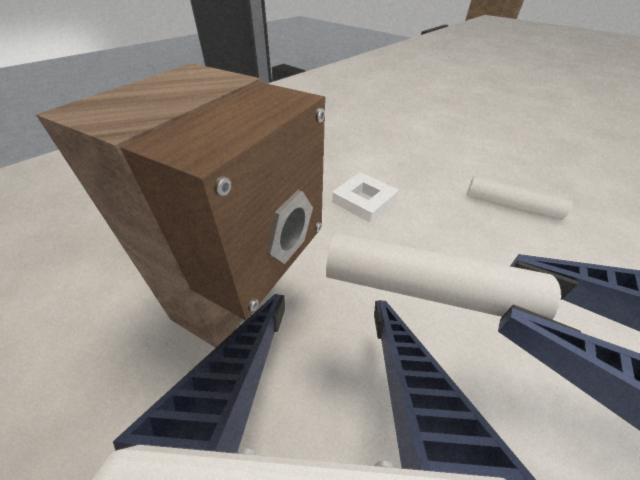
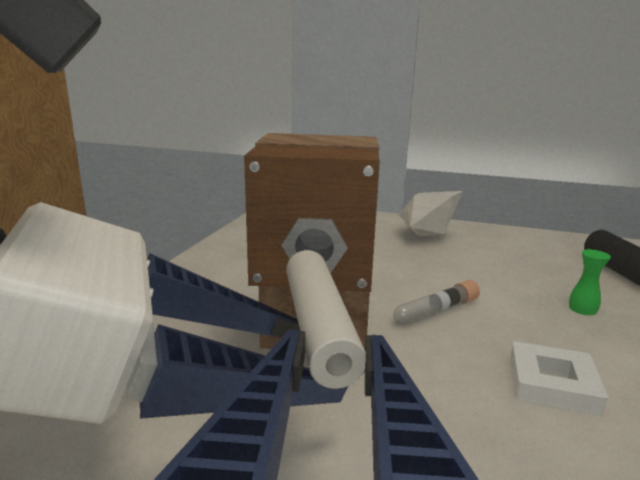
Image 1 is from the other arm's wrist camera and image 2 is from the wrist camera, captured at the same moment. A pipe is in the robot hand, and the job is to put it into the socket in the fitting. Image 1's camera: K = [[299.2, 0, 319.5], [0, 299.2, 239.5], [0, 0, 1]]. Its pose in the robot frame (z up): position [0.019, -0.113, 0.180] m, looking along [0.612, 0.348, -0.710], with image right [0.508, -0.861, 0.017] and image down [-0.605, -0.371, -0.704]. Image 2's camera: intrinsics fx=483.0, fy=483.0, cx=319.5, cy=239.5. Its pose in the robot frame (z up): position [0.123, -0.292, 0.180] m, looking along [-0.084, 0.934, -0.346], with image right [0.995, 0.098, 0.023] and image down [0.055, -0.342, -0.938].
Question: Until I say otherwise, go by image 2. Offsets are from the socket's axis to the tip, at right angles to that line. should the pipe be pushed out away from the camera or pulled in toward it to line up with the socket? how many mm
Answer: pulled in toward the camera, 4 mm
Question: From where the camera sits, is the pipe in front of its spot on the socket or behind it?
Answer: behind
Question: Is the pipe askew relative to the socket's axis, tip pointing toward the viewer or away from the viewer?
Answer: Away
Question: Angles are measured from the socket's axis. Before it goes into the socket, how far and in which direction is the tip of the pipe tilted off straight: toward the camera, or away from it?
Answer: 4° away from the camera
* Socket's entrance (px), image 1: (293, 229)
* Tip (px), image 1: (331, 255)
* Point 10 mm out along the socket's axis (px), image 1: (312, 237)
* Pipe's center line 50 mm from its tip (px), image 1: (453, 280)
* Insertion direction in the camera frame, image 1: [-0.87, -0.36, 0.33]
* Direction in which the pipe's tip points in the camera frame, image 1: [-0.96, -0.19, 0.19]
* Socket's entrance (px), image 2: (314, 247)
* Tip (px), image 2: (306, 269)
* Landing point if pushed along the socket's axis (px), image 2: (310, 253)
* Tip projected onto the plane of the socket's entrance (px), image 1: (291, 238)
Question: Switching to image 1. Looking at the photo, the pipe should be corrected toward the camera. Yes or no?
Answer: Yes
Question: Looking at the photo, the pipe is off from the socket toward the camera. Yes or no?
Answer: No
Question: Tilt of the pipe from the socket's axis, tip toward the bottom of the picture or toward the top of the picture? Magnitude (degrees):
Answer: Down, 11 degrees
